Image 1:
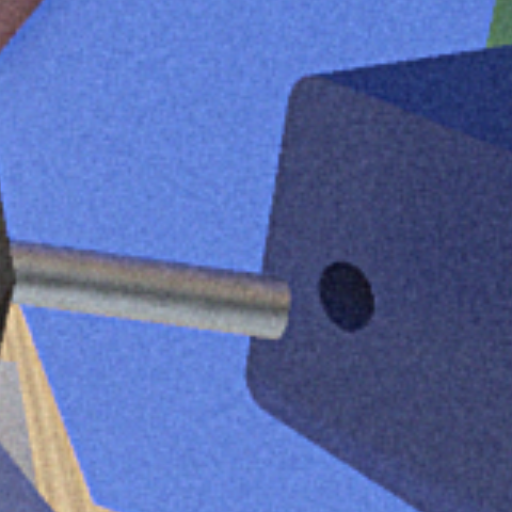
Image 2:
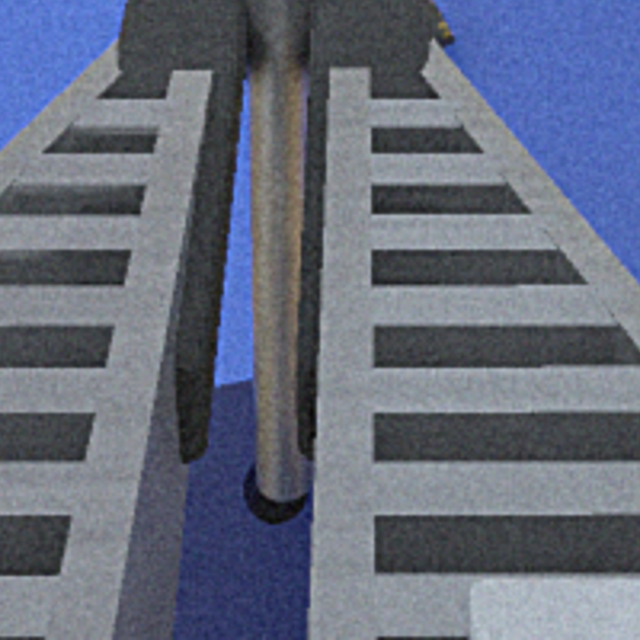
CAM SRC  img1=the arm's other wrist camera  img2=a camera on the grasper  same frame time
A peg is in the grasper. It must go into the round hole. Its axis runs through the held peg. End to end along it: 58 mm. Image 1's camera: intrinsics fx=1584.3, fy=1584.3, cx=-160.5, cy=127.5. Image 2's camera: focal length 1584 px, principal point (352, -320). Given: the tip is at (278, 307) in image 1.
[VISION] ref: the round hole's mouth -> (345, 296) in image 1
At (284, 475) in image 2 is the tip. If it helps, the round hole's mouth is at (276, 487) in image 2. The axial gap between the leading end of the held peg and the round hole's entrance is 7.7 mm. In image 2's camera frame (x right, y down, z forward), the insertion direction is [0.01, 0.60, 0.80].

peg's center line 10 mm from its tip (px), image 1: (139, 288)
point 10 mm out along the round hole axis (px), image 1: (244, 321)
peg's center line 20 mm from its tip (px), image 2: (282, 272)
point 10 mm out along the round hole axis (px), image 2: (269, 462)
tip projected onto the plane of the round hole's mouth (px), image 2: (288, 494)
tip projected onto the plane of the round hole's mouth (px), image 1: (355, 288)

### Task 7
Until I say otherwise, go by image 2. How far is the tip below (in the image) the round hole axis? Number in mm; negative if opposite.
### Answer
0.5

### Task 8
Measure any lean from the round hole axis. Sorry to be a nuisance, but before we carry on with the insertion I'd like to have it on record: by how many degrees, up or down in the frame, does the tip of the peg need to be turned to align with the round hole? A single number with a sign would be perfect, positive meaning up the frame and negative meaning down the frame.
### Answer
+30°

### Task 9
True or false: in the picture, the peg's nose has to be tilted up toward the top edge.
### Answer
True

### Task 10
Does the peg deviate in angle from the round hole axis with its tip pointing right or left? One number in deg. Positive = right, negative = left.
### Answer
-1
